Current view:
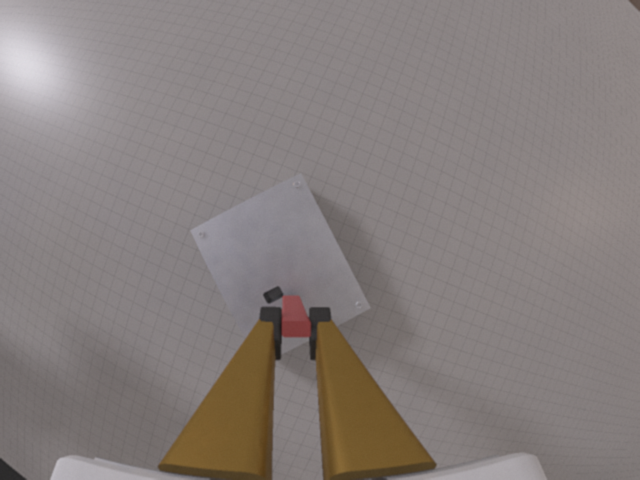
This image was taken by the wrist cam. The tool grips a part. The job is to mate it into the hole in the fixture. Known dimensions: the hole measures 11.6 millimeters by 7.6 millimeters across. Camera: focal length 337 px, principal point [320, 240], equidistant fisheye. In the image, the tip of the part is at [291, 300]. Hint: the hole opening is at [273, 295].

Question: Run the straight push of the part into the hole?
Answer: Not yet. Roll the part 28° counterclockwise, as seen from its rear end. Move the part 11 mm left and 2 mm up in the image. Then push it straight in.

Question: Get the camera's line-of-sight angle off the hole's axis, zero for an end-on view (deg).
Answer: 7°

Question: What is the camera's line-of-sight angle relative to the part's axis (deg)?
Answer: 8°

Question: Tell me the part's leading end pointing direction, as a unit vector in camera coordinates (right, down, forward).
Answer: [-0.11, 0.04, 0.99]

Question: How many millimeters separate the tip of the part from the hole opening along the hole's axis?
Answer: Can't tell exactly when looking along the axis: roughly 1 to 23 mm. A side view would help.

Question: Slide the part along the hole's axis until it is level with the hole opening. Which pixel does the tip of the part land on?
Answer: [291, 299]

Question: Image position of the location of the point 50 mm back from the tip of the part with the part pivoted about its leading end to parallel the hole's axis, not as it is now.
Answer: [290, 315]
